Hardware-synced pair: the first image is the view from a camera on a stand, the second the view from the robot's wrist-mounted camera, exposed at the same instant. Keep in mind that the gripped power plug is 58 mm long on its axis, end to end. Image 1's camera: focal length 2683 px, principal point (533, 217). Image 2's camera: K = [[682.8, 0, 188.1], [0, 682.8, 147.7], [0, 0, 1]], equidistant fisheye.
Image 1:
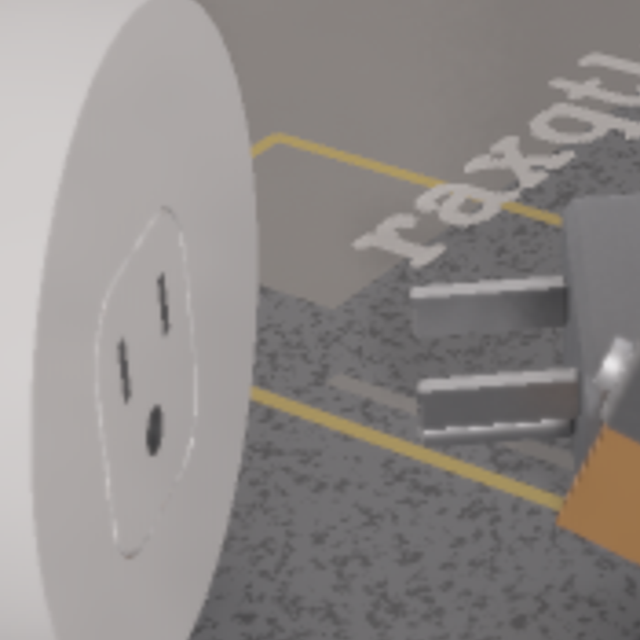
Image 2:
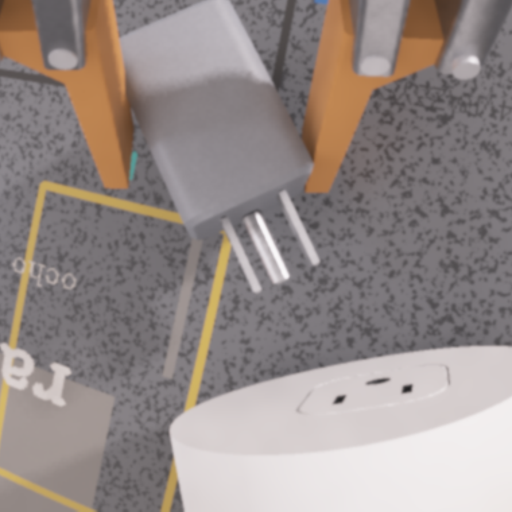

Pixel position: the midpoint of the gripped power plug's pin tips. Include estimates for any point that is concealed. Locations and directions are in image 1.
(416, 390)
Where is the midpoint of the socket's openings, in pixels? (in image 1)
(149, 381)
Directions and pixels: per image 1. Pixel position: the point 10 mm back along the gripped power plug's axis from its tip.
(511, 383)
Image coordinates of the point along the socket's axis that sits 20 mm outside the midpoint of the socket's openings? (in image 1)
(343, 396)
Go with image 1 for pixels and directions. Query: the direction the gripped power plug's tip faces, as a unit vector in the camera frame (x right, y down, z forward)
[-1.00, 0.07, -0.05]
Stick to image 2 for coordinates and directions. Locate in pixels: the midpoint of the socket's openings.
(375, 388)
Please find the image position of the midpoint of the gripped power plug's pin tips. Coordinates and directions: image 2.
(285, 280)
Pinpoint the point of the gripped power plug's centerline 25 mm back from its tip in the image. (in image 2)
(234, 173)
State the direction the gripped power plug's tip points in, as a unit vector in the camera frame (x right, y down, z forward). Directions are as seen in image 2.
[0.41, 0.88, -0.24]
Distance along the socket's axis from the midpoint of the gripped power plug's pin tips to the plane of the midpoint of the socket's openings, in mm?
23.4 mm
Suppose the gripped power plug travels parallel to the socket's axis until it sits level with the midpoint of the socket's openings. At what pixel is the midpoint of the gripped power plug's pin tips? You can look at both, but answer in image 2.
(304, 389)
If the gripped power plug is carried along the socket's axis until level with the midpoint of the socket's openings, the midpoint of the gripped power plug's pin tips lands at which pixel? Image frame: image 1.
(202, 374)
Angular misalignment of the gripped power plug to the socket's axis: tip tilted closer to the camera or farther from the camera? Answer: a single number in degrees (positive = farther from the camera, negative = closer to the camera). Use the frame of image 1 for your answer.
-12
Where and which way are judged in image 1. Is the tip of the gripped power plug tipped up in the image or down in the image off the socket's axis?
down
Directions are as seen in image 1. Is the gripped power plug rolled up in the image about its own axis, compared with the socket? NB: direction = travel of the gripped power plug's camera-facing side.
no
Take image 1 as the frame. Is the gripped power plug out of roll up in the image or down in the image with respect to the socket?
down
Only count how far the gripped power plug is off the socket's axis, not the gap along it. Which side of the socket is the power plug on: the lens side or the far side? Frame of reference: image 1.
the far side
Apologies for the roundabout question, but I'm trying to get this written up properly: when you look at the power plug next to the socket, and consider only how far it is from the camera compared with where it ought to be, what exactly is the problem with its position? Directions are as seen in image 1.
It's too far from the camera
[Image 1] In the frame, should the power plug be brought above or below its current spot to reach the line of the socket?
Below
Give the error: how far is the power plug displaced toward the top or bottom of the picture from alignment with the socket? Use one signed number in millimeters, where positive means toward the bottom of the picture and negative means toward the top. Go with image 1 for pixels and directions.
-1.1 mm
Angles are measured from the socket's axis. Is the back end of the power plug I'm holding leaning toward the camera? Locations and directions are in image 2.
No.
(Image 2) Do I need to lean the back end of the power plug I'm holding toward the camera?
Yes.
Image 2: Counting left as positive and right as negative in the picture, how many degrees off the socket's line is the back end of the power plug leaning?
15°
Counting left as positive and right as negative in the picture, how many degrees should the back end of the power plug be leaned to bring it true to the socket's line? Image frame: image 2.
-15°
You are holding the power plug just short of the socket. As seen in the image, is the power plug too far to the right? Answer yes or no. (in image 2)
No
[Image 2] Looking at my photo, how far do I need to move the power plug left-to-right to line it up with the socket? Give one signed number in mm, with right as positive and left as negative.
+14.1 mm
